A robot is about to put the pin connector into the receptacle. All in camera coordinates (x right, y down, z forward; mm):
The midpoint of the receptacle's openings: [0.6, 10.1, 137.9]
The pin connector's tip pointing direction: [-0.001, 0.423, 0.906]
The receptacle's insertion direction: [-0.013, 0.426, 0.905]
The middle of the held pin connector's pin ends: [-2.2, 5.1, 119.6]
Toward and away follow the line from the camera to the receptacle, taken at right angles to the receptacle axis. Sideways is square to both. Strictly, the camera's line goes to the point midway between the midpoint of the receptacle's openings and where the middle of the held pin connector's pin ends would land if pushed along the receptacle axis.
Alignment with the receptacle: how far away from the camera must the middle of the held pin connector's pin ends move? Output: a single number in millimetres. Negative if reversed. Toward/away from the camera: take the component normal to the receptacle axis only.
3
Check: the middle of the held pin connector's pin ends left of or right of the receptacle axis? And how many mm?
left, 3 mm
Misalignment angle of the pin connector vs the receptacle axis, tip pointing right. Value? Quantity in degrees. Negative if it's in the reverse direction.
1
